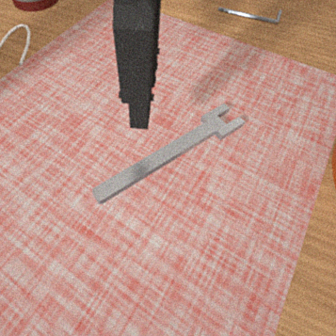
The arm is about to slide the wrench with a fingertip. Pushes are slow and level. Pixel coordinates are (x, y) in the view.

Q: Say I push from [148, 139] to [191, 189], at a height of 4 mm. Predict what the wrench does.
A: It slides, and turns counterclockwise by about 40° (seen from above).
